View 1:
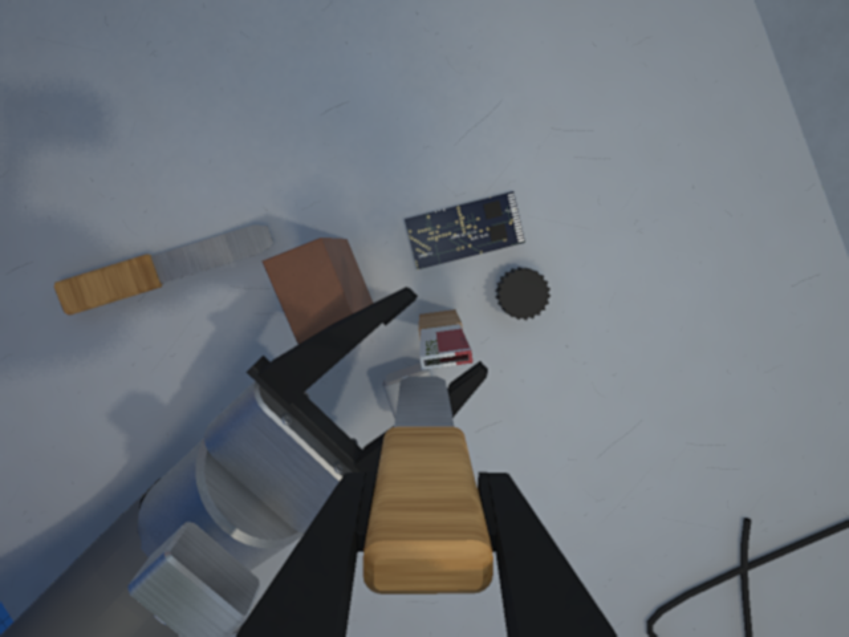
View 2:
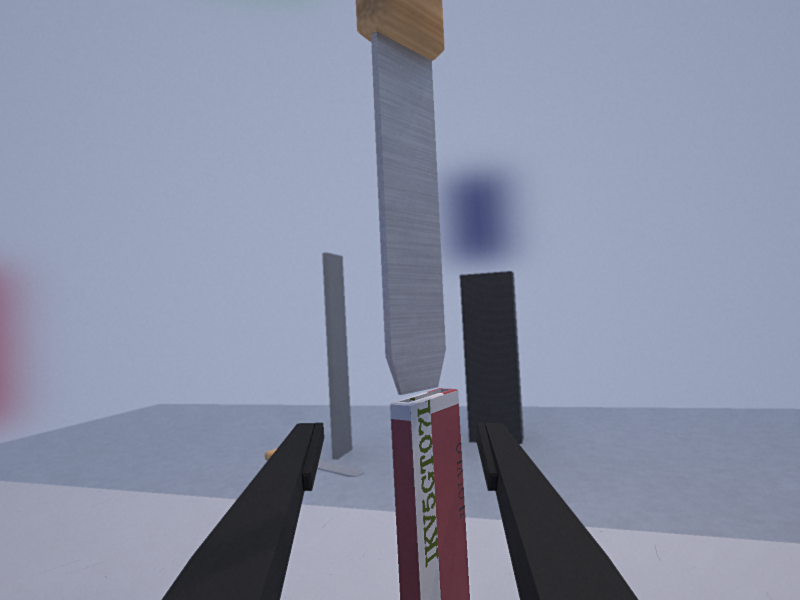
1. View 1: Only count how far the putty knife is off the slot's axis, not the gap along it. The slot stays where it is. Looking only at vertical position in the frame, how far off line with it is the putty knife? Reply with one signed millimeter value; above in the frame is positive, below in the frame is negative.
-6.4 mm
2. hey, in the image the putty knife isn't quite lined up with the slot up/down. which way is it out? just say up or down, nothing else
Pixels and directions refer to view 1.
down
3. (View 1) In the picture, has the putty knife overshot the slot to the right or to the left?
It has overshot to the left.
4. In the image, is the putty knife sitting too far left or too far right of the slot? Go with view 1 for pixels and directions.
Left
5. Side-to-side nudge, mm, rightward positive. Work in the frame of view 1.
9.5 mm
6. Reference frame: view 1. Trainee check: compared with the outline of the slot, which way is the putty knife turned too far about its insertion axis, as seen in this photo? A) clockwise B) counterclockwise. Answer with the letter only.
A
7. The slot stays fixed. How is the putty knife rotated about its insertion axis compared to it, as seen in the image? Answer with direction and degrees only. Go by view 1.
clockwise 8 degrees
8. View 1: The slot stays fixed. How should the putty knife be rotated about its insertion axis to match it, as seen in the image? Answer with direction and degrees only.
counterclockwise 8 degrees
